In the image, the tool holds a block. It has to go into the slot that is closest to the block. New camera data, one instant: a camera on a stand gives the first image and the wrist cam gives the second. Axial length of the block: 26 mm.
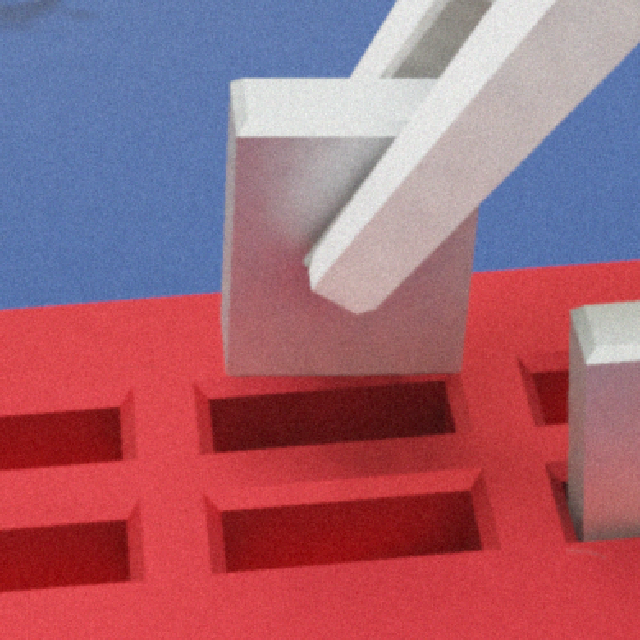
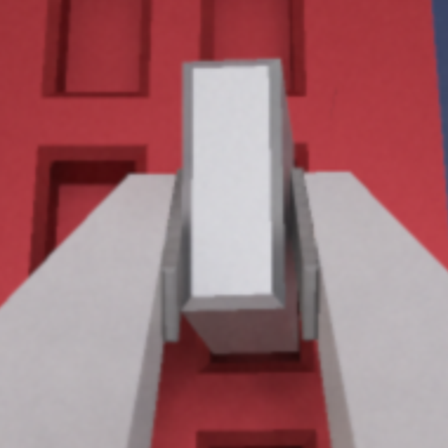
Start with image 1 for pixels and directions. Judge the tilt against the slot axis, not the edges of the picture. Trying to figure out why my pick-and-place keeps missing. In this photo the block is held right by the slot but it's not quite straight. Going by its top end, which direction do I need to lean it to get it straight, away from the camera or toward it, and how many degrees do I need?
Away from the camera, 4.3°
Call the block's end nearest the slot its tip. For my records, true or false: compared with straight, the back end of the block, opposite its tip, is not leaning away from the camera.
True
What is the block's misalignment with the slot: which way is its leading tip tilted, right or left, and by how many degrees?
Left, 5.1 degrees
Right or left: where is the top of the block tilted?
right
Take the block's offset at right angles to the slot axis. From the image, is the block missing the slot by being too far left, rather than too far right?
No
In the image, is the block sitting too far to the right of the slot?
Yes
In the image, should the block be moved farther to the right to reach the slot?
No
